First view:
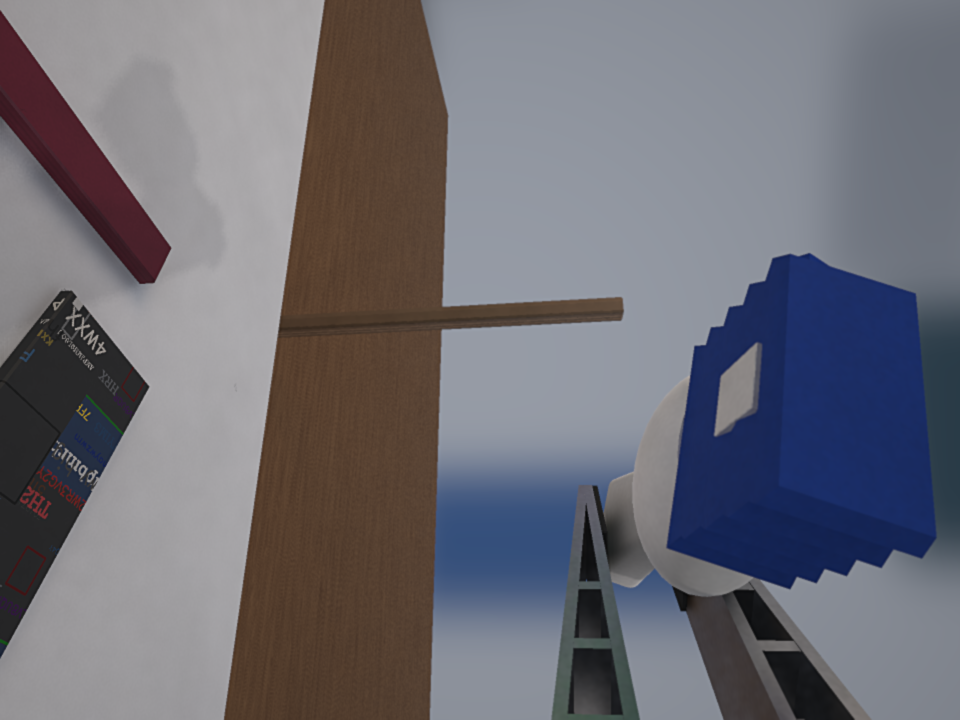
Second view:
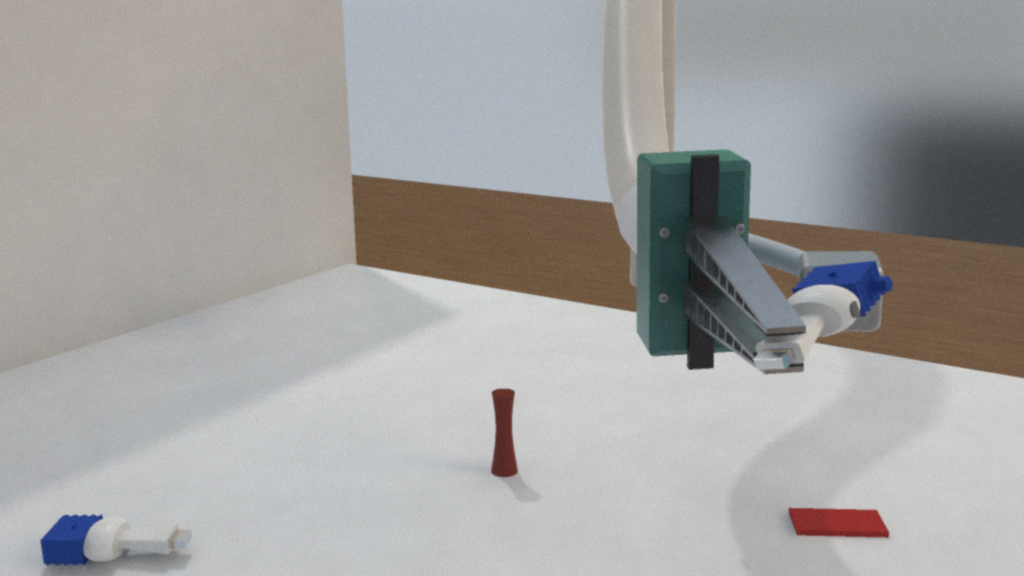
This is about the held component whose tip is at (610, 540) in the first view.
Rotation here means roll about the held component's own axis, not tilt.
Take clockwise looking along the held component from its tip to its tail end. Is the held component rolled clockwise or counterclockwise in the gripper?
Counterclockwise
